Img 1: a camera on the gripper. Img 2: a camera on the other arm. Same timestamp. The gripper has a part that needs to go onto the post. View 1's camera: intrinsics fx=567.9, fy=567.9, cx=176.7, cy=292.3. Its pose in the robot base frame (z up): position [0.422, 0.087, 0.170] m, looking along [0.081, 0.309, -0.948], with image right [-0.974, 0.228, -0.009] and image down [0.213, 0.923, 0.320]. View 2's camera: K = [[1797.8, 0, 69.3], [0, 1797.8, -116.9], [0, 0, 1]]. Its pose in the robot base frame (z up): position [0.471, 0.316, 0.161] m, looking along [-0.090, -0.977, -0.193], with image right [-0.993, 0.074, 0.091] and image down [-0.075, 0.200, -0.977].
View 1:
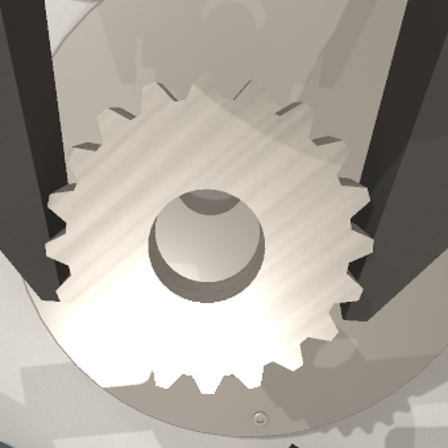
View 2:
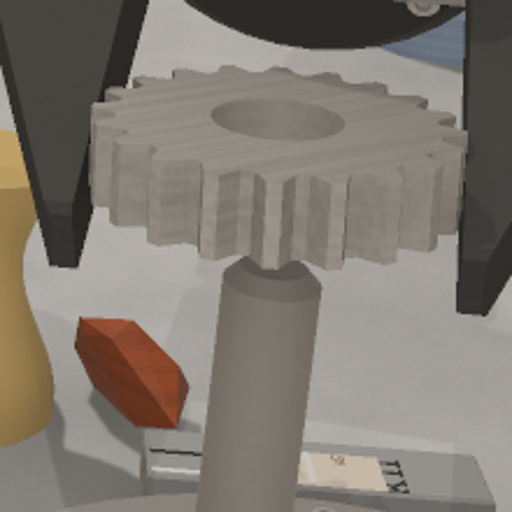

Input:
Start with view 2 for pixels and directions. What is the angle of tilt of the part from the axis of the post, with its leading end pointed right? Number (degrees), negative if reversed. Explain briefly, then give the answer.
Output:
Leading end at x=272, y=197
10 mm back along its center line: x=277, y=120
If it were straight, that would be at x=282, y=120
The difference has a component of 4.5 px left
At about 8.17 px/mm, that's 4.5 / 8.17 = 0.6 mm
Its back end leans asin(0.6 / 10) = 3° that way, so its leading end points right
Answer: 3

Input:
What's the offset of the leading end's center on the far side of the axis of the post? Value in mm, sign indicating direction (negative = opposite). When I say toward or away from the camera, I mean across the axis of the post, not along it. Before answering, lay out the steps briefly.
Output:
Leading end at x=272, y=197, post at x=274, y=266
Gap along the axis ≈ 11.7 mm
Pushed straight on, it lands at x=262, y=284
Its miss has a component of 19.9 px towards the camera
Scale that way ≈ 3.08 px/mm
Offset = 19.9 / 3.08 = 6.5 mm
Answer: -6.5
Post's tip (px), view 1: x=211, y=181
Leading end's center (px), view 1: x=207, y=232
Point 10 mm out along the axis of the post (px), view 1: x=214, y=189
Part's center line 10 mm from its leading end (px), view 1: x=206, y=247
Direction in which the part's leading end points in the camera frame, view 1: [0.06, -0.32, 0.95]
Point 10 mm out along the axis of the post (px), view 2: x=282, y=193
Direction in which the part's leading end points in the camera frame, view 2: [-0.04, 0.98, 0.18]
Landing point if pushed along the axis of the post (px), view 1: x=204, y=217
